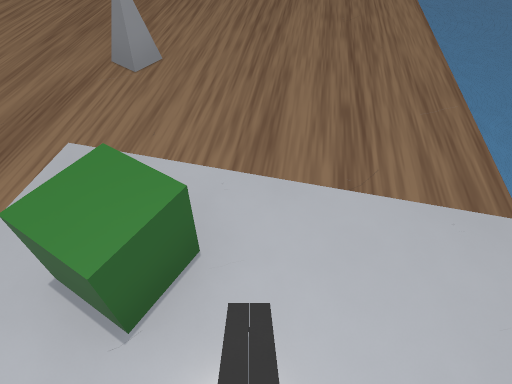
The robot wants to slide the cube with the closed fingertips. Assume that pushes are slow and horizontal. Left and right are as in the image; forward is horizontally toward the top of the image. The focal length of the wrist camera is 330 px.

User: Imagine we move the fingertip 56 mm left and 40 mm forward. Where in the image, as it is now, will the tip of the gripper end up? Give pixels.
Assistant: (141, 240)

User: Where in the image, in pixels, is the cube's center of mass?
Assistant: (115, 235)

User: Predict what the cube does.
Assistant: It slides, and turns counterclockwise by about 10° (seen from above).

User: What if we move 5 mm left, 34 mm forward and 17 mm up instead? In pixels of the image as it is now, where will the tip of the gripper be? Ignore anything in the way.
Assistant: (238, 232)

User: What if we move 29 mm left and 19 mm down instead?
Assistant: (188, 334)

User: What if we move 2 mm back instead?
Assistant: (248, 324)
